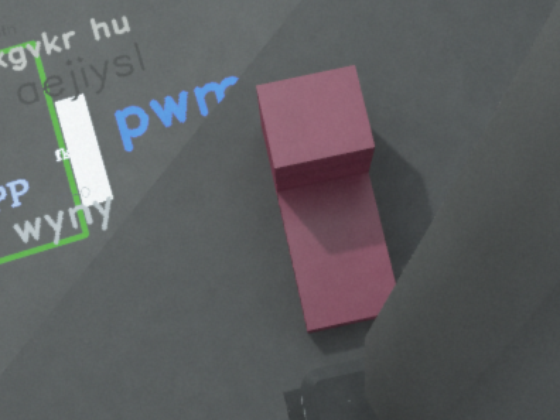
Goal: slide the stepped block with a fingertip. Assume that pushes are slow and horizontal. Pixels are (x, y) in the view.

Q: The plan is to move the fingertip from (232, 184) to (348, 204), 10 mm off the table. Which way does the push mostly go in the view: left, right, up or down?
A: right

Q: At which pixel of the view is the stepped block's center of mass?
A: (321, 170)

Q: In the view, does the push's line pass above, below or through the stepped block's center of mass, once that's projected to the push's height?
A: Below it

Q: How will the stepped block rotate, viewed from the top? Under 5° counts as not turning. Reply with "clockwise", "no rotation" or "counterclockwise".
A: counterclockwise
